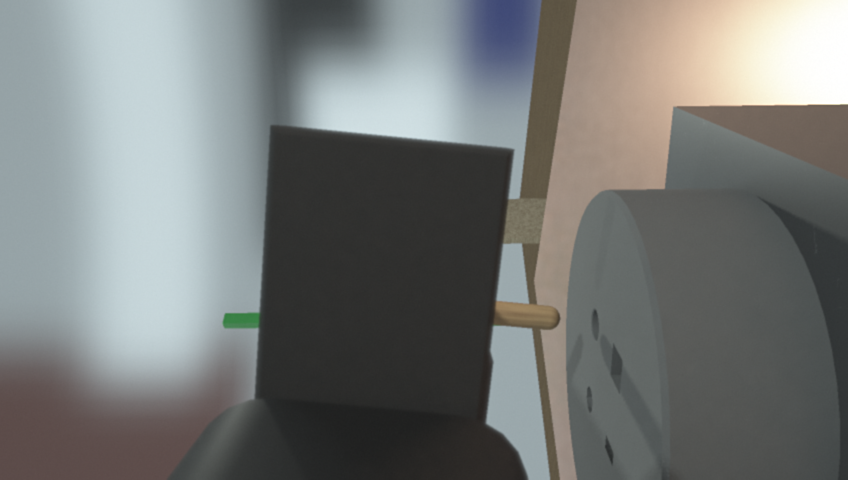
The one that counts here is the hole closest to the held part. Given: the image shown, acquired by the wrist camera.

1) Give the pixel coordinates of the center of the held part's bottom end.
[559, 319]
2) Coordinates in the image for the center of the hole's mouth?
[594, 325]
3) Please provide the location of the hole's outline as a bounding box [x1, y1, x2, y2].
[591, 309, 598, 340]
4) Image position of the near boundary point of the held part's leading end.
[561, 319]
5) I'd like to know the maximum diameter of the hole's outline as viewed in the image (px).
31 px
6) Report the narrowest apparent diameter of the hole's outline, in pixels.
7 px
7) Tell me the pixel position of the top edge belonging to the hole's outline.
[594, 309]
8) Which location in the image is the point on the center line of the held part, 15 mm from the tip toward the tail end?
[503, 313]
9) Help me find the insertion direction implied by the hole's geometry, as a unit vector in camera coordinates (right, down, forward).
[1.00, -0.01, -0.02]
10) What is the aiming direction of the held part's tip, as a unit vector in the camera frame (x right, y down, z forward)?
[1.00, 0.10, 0.02]
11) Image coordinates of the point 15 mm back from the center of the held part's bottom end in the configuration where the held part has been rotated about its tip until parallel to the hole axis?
[502, 319]
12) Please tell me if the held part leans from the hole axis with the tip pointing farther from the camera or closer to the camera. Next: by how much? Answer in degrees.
farther, 3°
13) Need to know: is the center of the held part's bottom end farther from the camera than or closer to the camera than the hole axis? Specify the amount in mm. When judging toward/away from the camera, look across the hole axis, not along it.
farther, 5.6 mm
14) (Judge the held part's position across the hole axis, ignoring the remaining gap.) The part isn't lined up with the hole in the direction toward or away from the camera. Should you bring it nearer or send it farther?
Nearer
